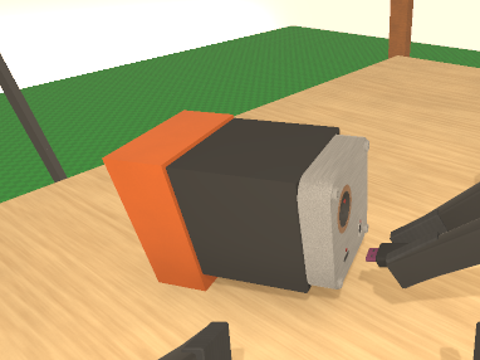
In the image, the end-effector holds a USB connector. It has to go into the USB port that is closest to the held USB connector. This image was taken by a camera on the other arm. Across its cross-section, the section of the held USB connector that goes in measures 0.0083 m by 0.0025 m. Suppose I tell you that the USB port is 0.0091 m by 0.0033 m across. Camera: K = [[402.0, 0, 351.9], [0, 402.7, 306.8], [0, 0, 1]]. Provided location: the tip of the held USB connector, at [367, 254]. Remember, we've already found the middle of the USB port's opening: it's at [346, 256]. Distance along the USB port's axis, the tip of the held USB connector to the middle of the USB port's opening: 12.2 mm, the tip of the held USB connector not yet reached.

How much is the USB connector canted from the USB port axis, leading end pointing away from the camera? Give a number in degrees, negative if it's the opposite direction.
15

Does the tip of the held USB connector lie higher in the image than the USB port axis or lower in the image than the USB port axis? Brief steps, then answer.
Leading end at [367, 254], USB port at [346, 256]
Gap along the axis ≈ 12.2 mm
Pushed straight in, it lands at [345, 251]
Its miss has a component of 5.0 px up in the image
Scale that way ≈ 1.89 px/mm
Offset = 5.0 / 1.89 = 2.6 mm
Final answer: Higher

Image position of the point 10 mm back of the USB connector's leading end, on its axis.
[385, 255]

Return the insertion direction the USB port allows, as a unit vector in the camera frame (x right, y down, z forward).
[-0.96, -0.18, 0.21]

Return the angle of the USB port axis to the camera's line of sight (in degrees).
76 deg

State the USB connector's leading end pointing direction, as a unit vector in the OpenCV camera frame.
[-0.88, -0.09, 0.46]

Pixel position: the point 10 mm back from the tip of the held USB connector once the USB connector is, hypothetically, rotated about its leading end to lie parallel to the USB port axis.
[386, 257]
